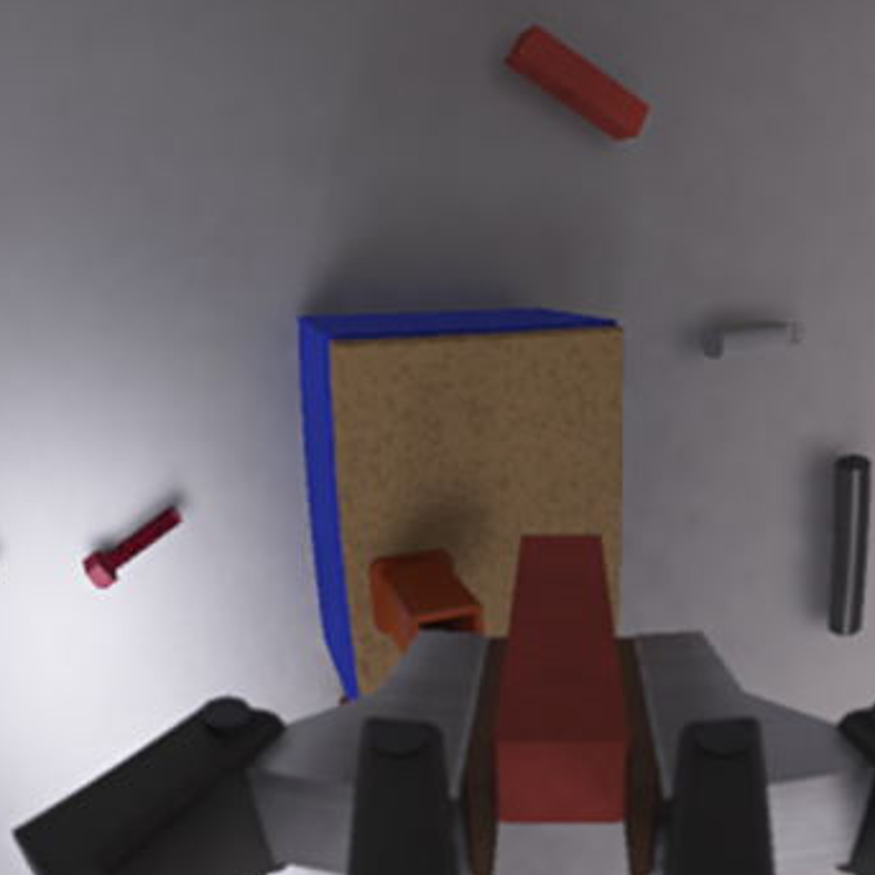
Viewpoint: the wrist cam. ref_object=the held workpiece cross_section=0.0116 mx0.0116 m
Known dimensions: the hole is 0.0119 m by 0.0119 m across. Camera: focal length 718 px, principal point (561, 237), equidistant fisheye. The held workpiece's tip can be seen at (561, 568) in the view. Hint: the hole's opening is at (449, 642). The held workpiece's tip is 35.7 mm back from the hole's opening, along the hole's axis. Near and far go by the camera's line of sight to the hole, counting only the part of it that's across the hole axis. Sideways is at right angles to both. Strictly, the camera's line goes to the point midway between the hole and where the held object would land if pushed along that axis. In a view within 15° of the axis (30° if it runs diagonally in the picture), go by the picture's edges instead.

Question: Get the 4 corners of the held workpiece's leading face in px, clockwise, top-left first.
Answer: (521, 533), (601, 533), (600, 602), (522, 602)

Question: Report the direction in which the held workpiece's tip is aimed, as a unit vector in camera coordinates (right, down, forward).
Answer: [0.00, 0.00, 1.00]

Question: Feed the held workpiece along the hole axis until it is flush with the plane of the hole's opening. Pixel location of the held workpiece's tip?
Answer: (473, 497)

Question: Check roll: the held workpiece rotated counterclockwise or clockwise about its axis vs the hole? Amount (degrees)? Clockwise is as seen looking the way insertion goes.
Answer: 0.0°

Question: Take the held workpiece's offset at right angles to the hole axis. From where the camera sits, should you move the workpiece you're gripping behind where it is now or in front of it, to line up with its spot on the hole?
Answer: Behind

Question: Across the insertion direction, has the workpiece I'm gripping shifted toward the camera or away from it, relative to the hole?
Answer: It has shifted toward the camera.

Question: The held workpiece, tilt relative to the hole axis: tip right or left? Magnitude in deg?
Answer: Right, 23.3°

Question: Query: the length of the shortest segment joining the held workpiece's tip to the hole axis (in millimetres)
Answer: 32 mm
